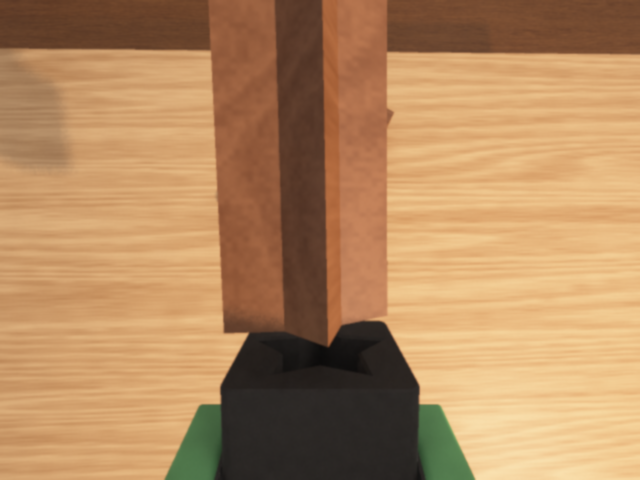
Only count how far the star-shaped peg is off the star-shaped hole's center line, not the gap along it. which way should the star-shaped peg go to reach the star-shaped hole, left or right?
right
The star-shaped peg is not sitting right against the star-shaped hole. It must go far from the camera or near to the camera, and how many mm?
Far from the camera, by 11.9 mm.
